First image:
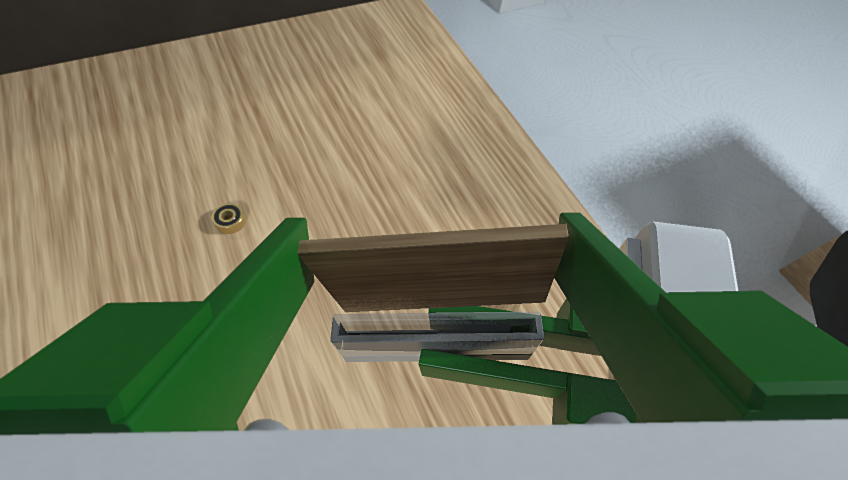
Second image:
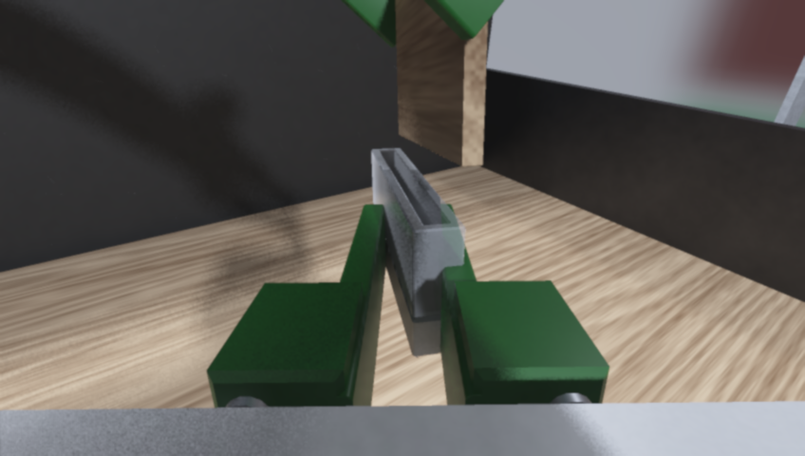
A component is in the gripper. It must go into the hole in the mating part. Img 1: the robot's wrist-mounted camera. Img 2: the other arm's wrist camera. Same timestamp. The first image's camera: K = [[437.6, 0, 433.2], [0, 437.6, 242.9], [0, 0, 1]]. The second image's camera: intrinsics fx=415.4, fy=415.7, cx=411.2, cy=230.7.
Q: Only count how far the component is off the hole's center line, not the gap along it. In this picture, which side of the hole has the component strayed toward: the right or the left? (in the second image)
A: It has strayed toward the right.
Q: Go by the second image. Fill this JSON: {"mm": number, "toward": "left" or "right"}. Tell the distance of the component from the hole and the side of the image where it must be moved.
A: {"mm": 6.1, "toward": "left"}
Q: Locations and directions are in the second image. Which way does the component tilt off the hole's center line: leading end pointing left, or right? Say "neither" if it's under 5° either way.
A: neither
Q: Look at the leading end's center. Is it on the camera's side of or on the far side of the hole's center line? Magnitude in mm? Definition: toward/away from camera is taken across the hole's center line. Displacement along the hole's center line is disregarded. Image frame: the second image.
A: Camera's side, 1.1 mm
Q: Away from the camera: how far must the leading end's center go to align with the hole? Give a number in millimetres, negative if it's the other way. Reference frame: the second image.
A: 1.1
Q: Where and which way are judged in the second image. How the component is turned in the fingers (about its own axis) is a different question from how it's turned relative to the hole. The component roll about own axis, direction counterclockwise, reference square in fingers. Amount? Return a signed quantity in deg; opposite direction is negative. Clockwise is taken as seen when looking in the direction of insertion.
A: 0
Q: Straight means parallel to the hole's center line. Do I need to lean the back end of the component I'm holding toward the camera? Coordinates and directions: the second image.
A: Yes.
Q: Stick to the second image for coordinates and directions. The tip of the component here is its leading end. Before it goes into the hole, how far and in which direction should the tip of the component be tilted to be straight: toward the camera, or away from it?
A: 5° away from the camera
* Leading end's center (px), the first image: (443, 302)
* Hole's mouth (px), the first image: (436, 326)
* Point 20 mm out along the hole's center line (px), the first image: (436, 306)
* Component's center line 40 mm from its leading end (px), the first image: (431, 248)
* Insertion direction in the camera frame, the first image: [0.01, 0.47, 0.88]
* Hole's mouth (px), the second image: (404, 176)
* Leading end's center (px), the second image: (428, 146)
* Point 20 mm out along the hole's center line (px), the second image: (404, 98)
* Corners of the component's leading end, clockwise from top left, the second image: (398, 135), (410, 134), (482, 165), (462, 166)
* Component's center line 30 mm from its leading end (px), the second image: (427, 17)
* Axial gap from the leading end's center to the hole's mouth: 8.5 mm
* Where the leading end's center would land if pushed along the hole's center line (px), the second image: (427, 177)
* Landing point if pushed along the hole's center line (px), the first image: (443, 310)
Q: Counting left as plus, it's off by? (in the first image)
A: -2.1 mm
